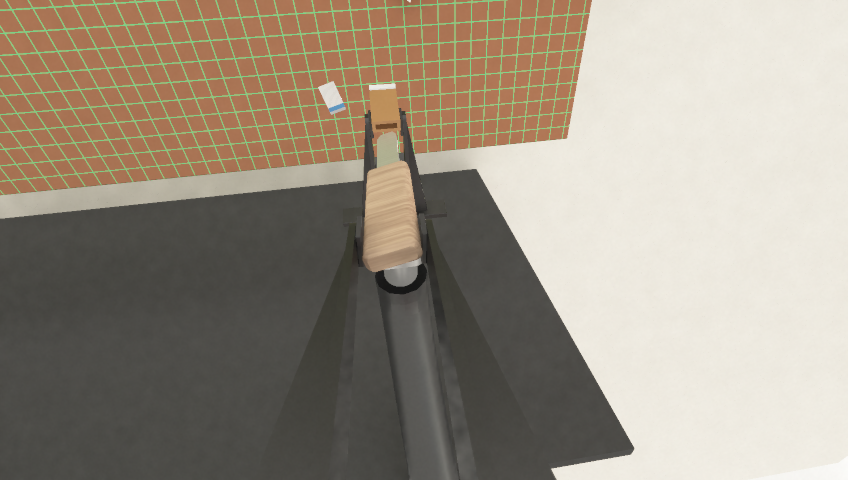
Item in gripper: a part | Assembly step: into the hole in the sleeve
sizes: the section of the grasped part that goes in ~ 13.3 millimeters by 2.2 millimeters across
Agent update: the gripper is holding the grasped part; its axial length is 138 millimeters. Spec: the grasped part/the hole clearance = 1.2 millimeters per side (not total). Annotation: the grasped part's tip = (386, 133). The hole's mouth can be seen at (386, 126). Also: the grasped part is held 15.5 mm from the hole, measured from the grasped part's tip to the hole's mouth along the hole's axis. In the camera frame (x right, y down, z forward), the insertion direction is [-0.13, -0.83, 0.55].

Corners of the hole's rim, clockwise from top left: (375, 124), (397, 122), (397, 127), (375, 129)
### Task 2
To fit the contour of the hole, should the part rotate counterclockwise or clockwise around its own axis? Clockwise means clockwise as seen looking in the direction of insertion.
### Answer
Clockwise
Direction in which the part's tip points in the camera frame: [-0.11, -0.58, 0.81]
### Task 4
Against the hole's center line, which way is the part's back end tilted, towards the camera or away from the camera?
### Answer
Towards
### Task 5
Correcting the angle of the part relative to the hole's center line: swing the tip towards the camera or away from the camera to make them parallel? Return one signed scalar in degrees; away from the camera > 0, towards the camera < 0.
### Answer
-21
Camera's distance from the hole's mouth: 28.1 cm
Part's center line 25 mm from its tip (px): (387, 147)
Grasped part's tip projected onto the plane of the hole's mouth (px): (385, 119)
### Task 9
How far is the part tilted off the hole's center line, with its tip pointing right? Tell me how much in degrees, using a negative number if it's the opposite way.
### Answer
1
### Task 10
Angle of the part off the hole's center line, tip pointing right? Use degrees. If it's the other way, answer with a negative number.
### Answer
1
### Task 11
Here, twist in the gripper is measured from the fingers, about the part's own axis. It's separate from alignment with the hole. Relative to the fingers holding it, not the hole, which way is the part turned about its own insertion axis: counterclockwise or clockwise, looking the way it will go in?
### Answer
Counterclockwise
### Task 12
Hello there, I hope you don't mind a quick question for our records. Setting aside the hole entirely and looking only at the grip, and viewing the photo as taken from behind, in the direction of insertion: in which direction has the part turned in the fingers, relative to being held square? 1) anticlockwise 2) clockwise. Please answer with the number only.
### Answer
1
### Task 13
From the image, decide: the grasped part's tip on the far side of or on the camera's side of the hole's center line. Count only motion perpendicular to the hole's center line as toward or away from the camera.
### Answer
Camera's side
